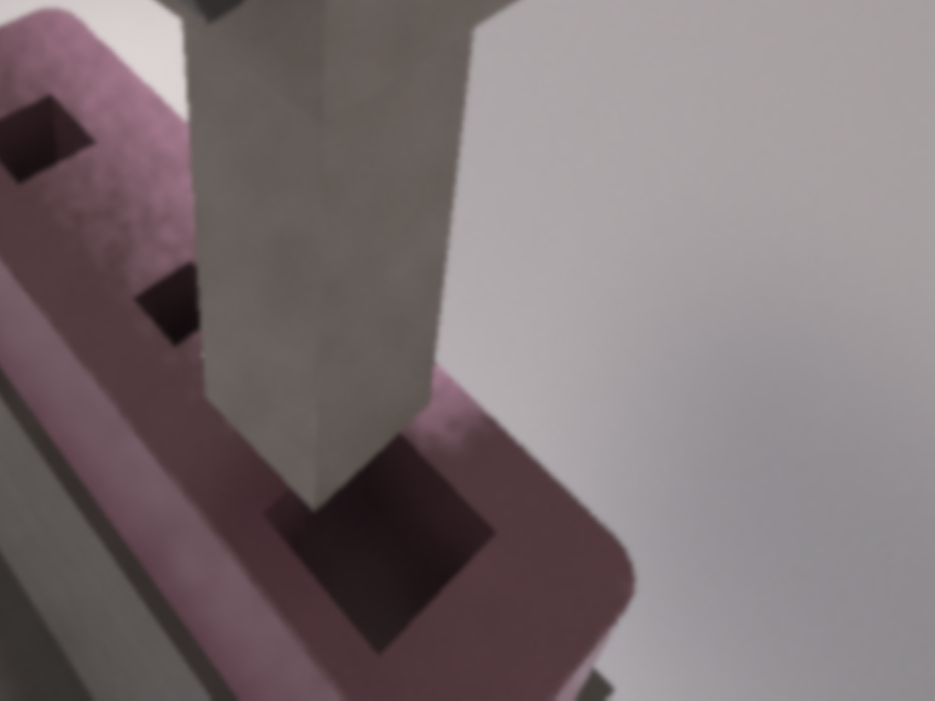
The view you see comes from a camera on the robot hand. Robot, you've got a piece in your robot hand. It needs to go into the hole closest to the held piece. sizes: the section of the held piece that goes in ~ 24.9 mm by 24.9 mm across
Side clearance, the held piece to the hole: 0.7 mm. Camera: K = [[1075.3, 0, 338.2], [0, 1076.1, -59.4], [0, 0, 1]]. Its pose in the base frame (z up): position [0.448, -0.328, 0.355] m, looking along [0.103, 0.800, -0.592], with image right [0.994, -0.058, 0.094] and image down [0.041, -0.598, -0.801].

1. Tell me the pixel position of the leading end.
(318, 400)
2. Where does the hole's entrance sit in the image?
(379, 523)
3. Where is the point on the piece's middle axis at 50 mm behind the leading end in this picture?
(324, 168)
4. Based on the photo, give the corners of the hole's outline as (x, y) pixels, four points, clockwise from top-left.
(261, 513), (380, 411), (497, 532), (378, 657)
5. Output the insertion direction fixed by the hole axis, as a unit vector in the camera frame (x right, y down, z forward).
[-0.09, 0.80, 0.59]
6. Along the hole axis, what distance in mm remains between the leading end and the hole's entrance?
13.6 mm
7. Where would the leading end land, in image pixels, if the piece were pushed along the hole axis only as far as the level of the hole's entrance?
(311, 445)
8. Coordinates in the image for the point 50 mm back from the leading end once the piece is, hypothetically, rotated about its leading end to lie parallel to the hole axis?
(349, 188)
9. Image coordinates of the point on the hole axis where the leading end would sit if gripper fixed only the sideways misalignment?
(390, 479)
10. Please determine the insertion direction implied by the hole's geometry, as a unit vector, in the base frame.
[0.00, 0.00, -1.00]
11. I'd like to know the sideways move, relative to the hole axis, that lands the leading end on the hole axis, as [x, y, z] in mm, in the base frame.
[10.2, -12.5, 0.0]
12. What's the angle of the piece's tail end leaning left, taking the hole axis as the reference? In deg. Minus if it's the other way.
4.5
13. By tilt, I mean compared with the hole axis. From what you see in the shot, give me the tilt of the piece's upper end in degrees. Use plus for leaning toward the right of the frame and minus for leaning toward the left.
-4.5°
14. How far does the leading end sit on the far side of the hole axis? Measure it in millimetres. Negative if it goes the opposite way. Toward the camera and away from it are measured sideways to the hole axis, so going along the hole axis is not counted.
9.5
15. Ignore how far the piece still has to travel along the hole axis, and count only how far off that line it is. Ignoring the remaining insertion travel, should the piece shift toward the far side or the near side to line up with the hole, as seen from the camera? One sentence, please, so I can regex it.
It should shift toward the near side.
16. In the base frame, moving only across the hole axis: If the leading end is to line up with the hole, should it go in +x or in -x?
+x
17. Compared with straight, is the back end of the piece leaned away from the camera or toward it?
Away from the camera
